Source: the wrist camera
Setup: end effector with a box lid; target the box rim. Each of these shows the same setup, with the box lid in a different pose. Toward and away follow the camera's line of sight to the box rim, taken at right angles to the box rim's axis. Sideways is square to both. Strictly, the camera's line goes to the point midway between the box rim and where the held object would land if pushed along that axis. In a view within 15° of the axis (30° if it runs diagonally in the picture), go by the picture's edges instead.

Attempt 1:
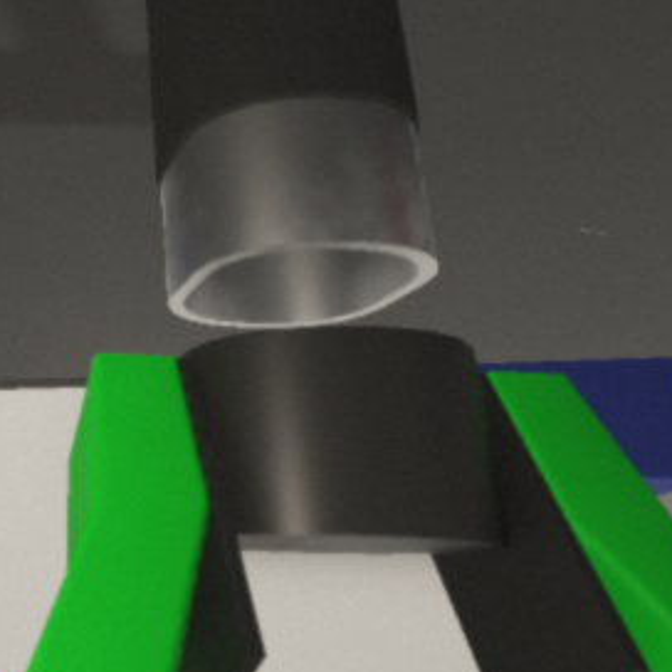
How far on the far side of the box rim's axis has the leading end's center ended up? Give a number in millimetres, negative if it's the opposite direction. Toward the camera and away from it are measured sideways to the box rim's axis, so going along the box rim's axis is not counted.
0.0

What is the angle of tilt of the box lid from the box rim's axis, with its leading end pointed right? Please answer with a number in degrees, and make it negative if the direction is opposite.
0

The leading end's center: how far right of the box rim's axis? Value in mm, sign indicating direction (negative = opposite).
0.0

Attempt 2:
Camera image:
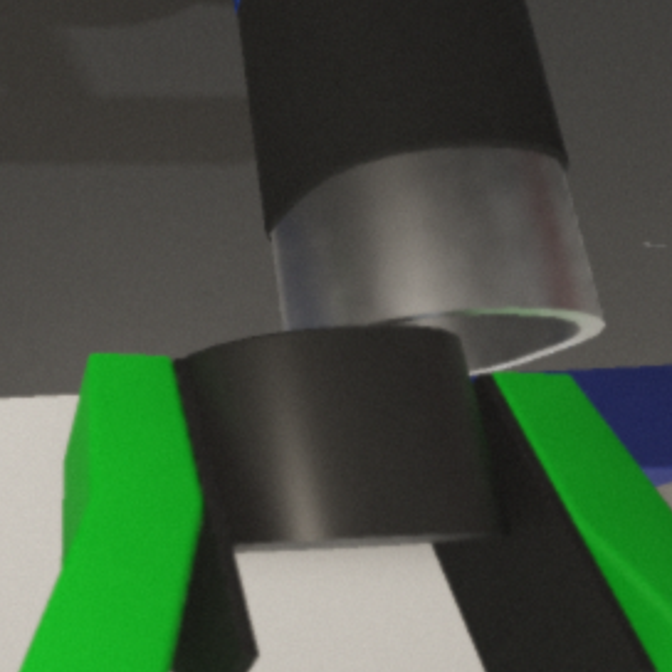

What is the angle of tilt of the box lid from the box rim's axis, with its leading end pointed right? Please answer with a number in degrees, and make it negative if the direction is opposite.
-3

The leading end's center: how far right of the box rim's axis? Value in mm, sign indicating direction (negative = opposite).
-15.1

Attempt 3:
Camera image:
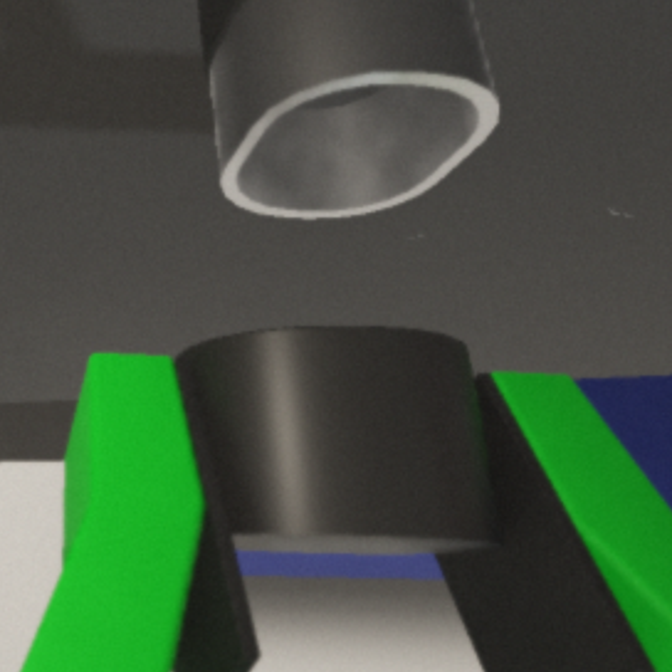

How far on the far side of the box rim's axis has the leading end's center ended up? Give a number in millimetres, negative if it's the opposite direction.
+5.6

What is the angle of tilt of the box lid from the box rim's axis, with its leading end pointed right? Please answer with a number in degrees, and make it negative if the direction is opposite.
+1

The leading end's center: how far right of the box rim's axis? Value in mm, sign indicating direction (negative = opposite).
-9.0

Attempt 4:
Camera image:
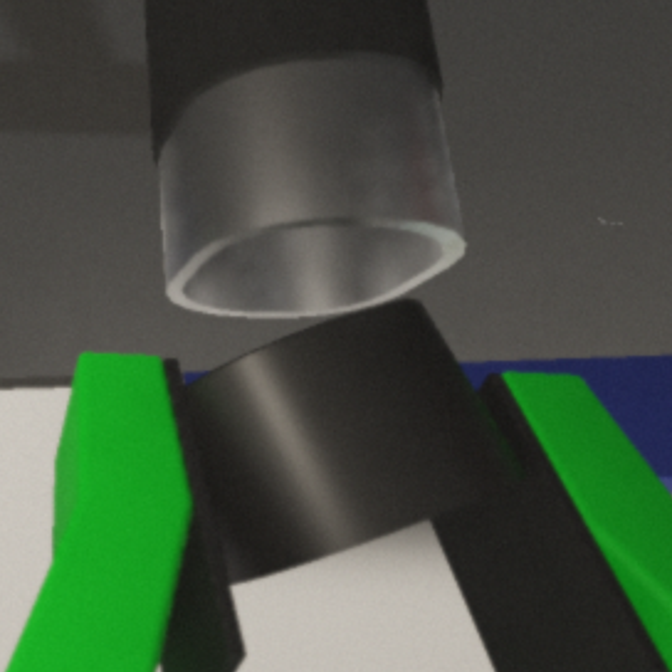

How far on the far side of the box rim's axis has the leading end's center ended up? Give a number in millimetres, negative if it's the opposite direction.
+10.1

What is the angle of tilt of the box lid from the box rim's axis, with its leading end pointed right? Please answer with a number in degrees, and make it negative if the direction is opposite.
-21

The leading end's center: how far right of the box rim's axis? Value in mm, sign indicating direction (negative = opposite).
-4.8

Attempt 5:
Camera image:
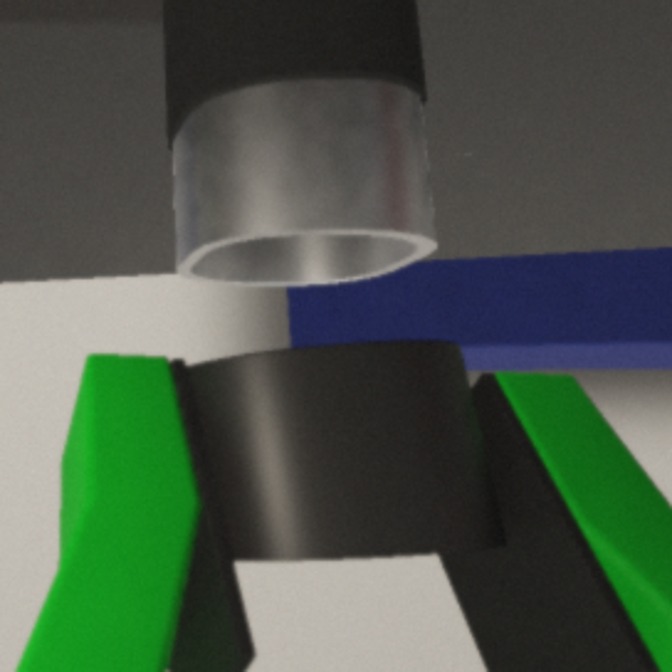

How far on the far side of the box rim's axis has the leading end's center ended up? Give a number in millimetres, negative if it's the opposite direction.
-3.1

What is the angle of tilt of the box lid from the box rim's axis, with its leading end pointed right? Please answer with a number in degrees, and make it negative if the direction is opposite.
-6

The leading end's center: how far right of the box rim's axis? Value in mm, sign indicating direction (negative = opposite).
-1.0
